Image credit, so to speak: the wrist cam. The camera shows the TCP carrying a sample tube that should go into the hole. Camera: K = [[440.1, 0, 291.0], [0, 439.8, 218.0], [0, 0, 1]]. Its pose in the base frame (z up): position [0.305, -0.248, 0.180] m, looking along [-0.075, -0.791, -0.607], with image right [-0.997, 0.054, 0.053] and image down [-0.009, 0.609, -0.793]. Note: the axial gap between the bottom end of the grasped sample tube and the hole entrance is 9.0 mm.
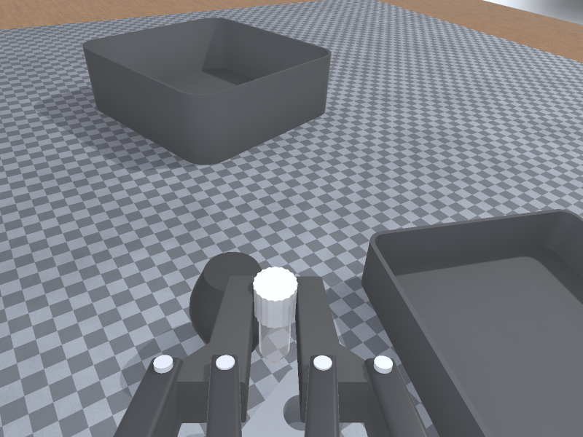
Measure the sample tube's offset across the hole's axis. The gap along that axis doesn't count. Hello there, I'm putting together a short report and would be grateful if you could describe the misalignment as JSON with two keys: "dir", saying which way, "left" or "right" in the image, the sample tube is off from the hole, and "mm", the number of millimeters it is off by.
{"dir": "left", "mm": 12.2}

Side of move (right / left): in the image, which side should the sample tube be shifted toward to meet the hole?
Right

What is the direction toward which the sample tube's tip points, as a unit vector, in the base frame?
[-0.02, -0.07, -1.00]

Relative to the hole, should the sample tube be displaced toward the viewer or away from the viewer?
Toward the viewer

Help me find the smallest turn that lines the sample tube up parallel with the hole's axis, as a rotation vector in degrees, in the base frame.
[4, -1, 0]

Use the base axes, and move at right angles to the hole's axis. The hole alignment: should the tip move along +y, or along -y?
+y

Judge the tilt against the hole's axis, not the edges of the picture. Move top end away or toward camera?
away

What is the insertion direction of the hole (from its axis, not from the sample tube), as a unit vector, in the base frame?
[0.00, 0.00, -1.00]
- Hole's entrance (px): (301, 412)
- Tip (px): (274, 361)
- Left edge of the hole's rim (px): (283, 410)
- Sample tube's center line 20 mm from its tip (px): (274, 331)
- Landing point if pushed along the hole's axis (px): (273, 374)
